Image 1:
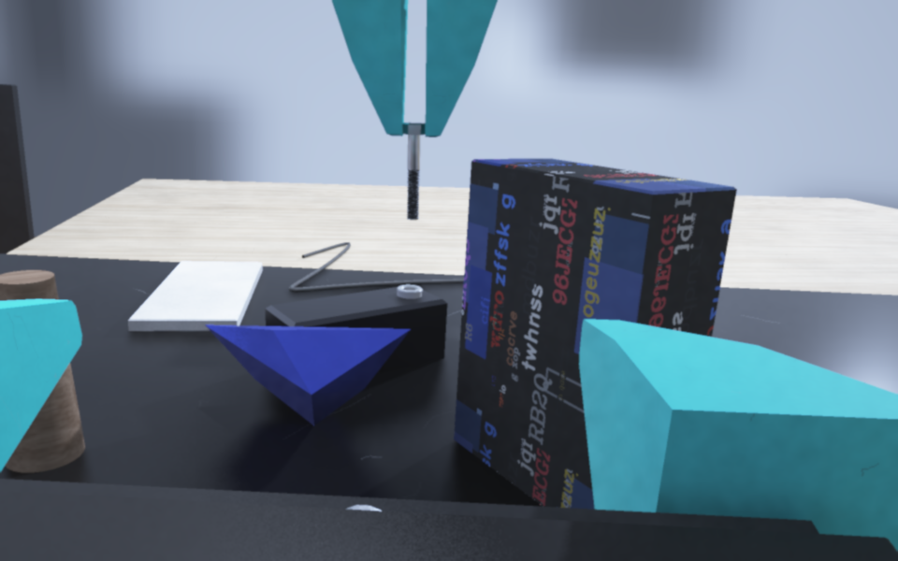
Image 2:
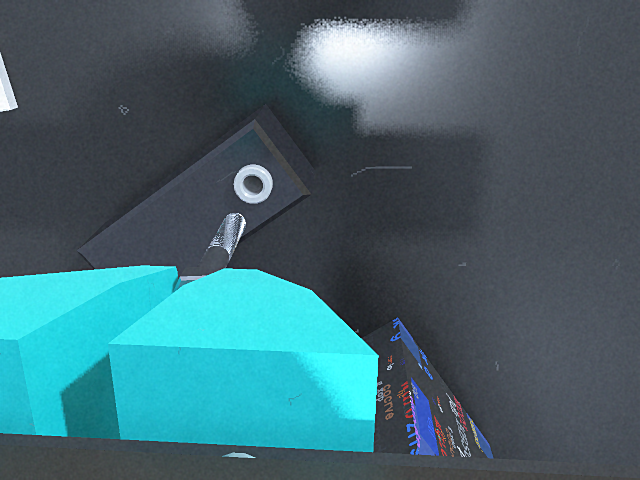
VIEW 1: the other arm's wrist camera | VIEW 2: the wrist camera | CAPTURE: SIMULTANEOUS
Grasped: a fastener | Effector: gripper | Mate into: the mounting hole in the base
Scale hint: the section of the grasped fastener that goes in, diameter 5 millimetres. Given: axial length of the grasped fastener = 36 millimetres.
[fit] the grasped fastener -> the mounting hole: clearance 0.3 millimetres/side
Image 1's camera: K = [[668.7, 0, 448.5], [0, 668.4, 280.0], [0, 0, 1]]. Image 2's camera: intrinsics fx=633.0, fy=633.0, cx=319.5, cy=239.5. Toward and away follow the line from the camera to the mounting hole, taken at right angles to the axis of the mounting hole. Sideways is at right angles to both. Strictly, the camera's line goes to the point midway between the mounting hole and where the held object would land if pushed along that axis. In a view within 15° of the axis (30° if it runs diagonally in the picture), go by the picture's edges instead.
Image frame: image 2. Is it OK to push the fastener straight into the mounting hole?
Yes. It's lined up and straight, so push it straight in.
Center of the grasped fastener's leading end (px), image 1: (412, 219)
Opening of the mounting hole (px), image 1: (409, 288)
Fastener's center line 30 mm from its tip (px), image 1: (414, 140)
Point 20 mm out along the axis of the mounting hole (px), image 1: (411, 239)
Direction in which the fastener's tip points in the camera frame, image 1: [-0.03, 0.96, 0.28]
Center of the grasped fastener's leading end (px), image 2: (235, 222)
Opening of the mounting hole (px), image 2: (252, 186)
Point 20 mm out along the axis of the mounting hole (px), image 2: (240, 210)
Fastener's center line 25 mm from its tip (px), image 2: (210, 269)
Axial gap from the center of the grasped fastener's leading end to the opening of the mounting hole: 28 mm
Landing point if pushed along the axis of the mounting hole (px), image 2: (252, 186)
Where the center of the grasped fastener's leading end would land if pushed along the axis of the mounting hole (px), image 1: (409, 288)
